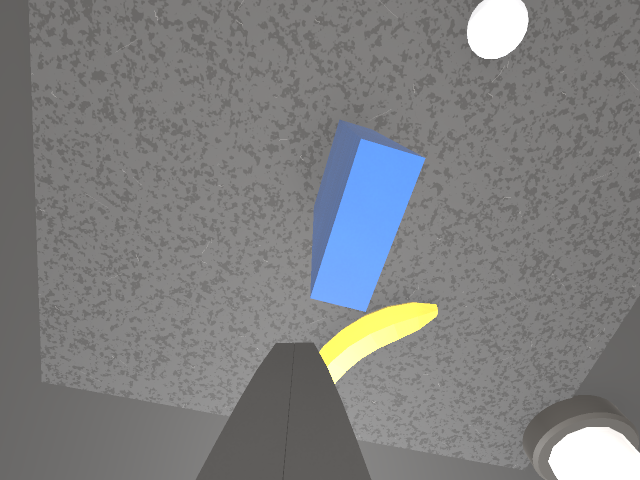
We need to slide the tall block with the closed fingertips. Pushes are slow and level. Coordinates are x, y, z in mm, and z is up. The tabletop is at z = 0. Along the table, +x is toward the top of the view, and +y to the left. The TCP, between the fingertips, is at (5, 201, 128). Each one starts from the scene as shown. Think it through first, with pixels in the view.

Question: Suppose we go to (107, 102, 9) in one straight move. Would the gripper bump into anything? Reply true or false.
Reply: Path of the gripper's tip: (295, 357) to (470, 82)
Height above the table: 128 mm to 9 mm
After 21 mm, a finger hits the tall block at (349, 306).
Answer: true

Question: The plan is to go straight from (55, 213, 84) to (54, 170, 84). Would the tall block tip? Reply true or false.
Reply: Center of mass: (349, 191)
Path: (272, 199) to (366, 203)
The push is 84 mm up, and the edge of the base is 12 mm past the center of mass.
Tipping takes table friction over about 0.1, and most tables have more.
Answer: true
